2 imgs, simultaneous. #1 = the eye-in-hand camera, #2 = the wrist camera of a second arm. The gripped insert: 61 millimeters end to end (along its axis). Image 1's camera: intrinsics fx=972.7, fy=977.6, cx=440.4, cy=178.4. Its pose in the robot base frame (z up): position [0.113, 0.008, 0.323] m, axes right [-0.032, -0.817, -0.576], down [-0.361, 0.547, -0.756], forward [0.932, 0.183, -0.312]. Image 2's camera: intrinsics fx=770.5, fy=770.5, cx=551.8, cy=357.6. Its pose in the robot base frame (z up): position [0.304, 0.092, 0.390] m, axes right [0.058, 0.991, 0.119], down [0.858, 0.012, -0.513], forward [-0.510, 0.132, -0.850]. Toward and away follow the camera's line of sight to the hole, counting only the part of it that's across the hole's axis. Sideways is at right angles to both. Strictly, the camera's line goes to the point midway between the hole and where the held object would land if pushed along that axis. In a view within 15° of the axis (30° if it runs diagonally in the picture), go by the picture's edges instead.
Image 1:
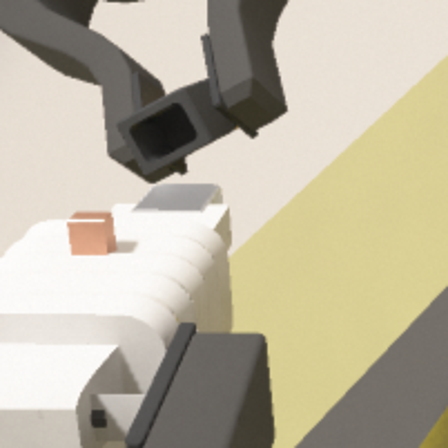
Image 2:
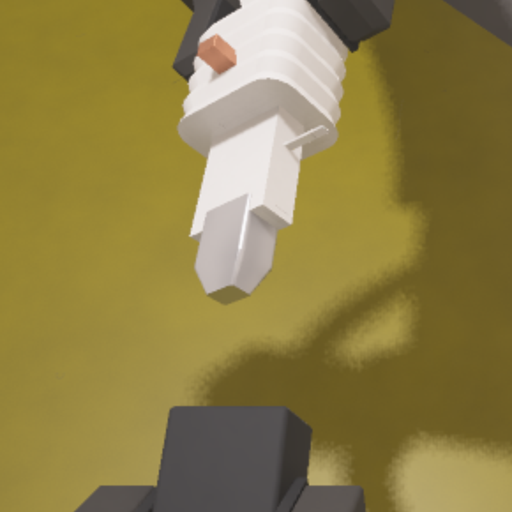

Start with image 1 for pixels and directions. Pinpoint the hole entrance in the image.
(163, 132)
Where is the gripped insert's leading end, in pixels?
(196, 195)
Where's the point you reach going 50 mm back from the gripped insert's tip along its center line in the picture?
(56, 383)
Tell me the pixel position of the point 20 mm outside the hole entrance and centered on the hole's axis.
(107, 157)
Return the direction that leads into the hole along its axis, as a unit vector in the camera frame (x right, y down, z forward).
[0.11, -0.22, 0.97]
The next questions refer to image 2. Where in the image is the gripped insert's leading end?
(228, 295)
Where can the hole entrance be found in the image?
(244, 416)
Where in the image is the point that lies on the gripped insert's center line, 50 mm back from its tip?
(275, 42)
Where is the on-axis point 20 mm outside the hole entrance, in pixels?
(265, 262)
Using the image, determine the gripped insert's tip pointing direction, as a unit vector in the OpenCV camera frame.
[0.04, 0.89, -0.46]
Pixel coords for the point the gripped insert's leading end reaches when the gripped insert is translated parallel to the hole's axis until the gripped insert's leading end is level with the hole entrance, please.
(206, 437)
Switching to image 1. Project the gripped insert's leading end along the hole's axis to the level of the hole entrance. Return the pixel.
(241, 165)
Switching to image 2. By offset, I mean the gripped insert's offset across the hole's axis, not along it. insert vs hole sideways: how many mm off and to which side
4 mm, left
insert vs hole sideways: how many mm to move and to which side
4 mm, right
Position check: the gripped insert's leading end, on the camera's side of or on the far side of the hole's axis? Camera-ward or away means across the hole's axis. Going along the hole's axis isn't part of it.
far side
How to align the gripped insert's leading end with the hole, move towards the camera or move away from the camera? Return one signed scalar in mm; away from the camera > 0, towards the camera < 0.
-13
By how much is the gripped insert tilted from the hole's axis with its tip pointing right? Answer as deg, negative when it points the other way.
-1
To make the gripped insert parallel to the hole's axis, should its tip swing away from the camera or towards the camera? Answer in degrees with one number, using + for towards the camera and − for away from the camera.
-8
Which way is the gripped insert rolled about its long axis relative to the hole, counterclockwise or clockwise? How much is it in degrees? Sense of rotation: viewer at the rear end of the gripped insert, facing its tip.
clockwise, 28°
